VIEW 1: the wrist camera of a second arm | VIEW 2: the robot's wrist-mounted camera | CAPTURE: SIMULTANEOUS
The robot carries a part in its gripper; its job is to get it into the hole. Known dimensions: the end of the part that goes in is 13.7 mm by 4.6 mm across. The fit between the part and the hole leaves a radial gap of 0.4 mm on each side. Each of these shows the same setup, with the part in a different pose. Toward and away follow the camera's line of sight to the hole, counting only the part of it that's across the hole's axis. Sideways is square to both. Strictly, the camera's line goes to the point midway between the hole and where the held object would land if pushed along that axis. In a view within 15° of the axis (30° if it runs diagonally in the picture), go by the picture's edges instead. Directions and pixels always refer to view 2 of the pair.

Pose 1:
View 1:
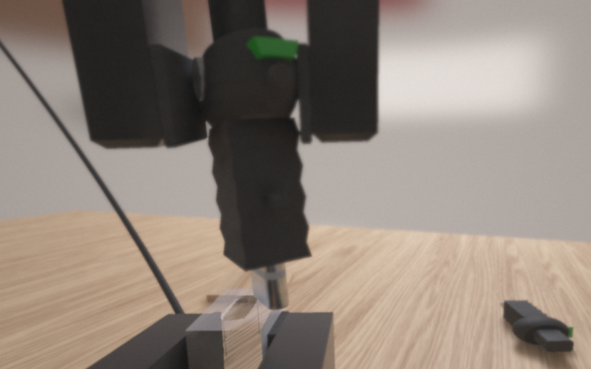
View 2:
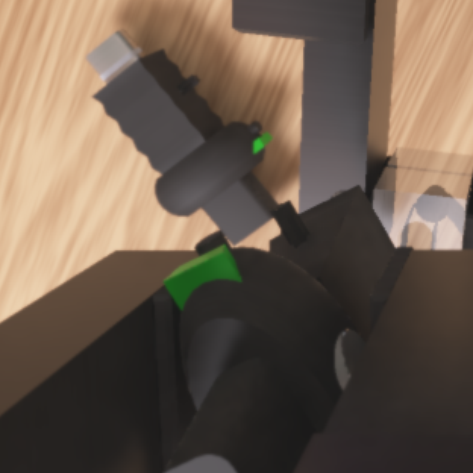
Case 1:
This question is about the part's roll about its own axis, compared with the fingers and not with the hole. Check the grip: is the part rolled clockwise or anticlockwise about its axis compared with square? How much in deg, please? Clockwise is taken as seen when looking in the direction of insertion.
25 degrees anticlockwise
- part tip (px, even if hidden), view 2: [358, 224]
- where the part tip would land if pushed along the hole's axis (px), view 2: [364, 212]

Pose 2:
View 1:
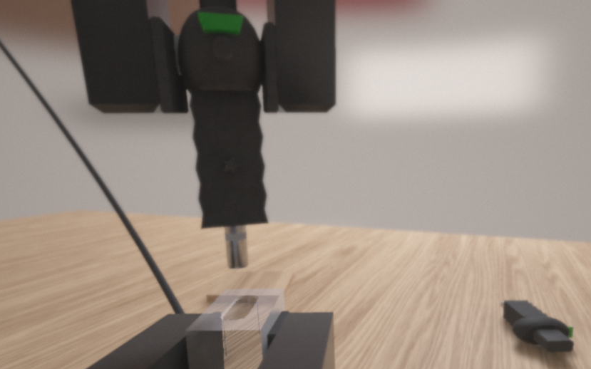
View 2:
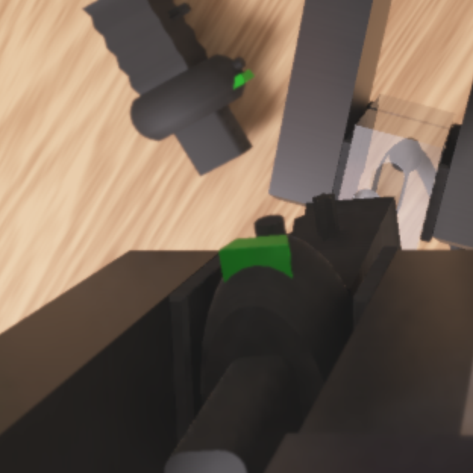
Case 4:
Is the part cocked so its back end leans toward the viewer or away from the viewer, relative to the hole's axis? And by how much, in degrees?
0 degrees
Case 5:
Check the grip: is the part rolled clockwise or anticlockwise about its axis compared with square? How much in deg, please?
4 degrees anticlockwise
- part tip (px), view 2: [370, 225]
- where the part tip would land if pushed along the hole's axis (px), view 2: [383, 200]

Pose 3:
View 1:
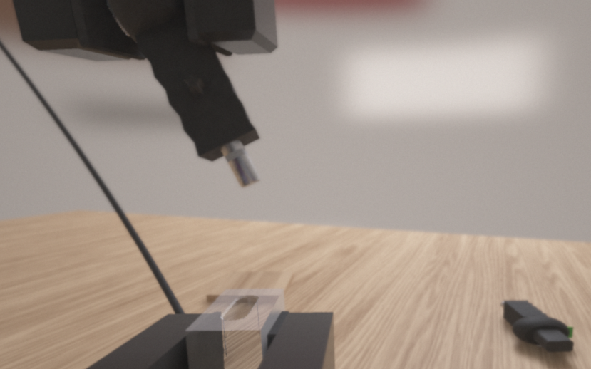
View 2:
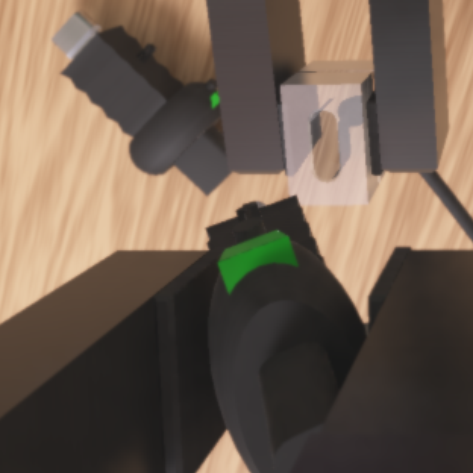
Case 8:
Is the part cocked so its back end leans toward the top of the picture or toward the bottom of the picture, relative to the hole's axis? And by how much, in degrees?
2 degrees up
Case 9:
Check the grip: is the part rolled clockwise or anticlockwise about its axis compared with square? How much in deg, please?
13 degrees anticlockwise
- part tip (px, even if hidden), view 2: [262, 237]
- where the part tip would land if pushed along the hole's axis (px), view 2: [311, 175]

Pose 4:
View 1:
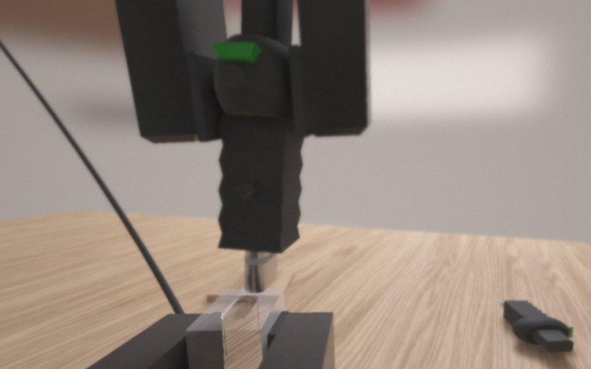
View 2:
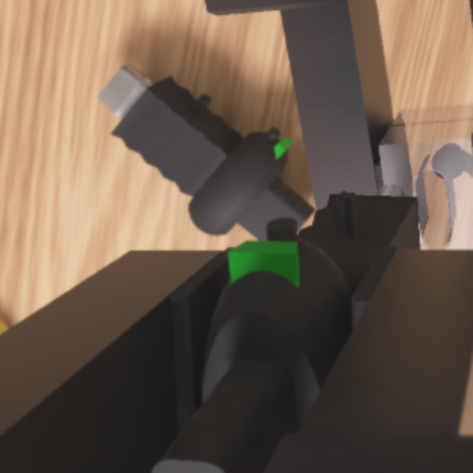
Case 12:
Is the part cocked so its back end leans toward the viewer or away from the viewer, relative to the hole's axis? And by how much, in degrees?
3 degrees away
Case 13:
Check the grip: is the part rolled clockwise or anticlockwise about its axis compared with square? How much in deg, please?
0 degrees
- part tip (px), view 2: [393, 220]
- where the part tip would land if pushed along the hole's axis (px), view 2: [399, 206]

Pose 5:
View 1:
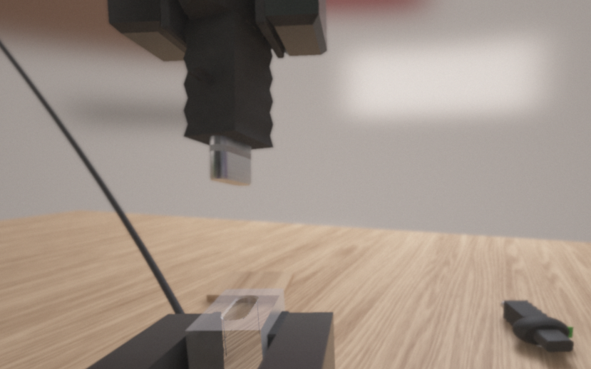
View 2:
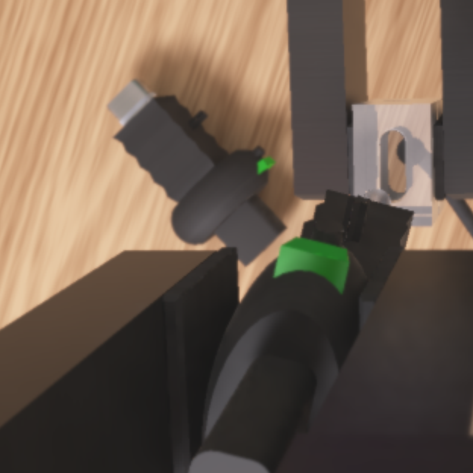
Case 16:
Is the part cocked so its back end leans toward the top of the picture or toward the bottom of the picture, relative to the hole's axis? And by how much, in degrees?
12 degrees down
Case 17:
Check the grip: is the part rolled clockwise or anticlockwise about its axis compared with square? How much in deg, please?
16 degrees clockwise
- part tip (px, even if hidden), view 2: [371, 225]
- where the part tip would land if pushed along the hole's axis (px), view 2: [402, 194]
